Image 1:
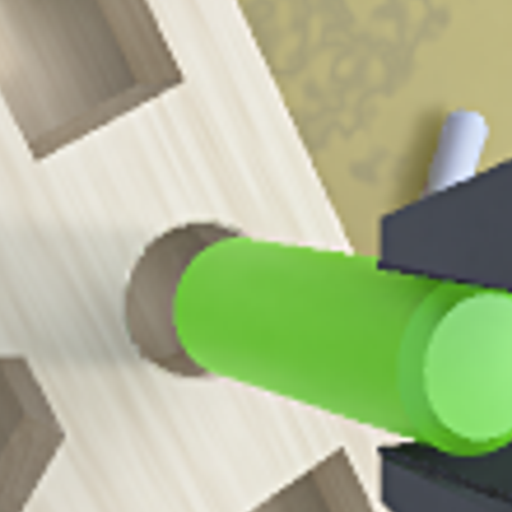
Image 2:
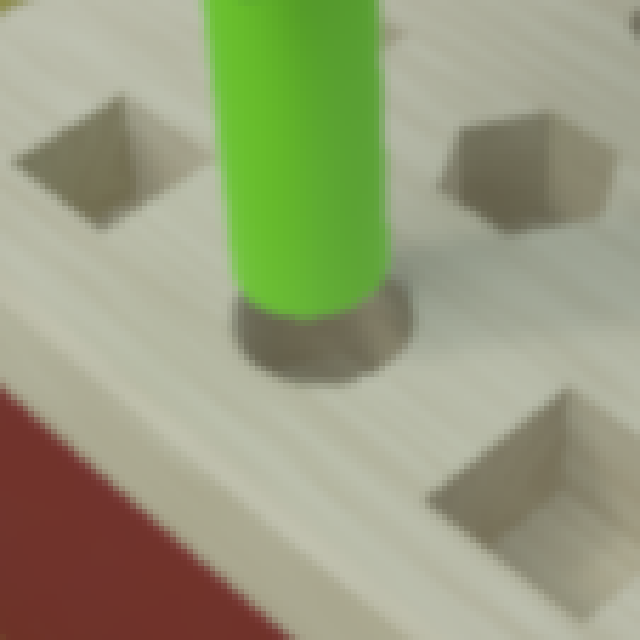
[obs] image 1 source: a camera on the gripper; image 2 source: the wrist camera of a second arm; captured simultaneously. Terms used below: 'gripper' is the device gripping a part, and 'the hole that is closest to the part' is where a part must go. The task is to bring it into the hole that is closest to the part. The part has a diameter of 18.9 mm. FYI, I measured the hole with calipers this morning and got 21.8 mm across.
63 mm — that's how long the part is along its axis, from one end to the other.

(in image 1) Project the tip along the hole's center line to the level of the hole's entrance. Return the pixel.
(209, 299)

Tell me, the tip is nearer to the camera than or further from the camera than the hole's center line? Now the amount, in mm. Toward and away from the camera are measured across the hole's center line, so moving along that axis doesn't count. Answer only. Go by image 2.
Nearer, 0.3 mm

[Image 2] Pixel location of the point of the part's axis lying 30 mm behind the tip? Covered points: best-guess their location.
(296, 69)

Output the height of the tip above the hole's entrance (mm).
7.9 mm

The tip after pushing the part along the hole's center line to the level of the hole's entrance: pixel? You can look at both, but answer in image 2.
(313, 318)

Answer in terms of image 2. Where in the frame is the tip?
(310, 270)

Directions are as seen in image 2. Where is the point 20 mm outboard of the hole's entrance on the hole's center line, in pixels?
(317, 190)

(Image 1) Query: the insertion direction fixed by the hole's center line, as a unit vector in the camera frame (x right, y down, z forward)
[-0.49, 0.01, 0.87]

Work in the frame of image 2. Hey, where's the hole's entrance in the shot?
(324, 315)

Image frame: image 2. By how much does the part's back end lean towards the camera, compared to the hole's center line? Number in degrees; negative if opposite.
0.2

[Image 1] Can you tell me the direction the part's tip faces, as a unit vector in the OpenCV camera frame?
[-0.49, 0.01, 0.87]

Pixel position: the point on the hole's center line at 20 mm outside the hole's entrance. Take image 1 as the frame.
(261, 315)

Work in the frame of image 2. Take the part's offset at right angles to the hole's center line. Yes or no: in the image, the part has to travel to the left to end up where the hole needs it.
No

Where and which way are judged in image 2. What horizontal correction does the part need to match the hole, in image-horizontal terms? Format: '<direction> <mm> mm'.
right 1.3 mm

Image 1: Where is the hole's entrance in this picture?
(200, 300)

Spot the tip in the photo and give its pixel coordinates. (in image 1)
(232, 305)

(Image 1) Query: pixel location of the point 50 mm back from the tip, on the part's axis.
(422, 351)

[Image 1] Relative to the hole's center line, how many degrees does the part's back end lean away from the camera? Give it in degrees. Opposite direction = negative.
0.2

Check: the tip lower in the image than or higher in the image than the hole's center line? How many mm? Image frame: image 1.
Higher, 0.4 mm
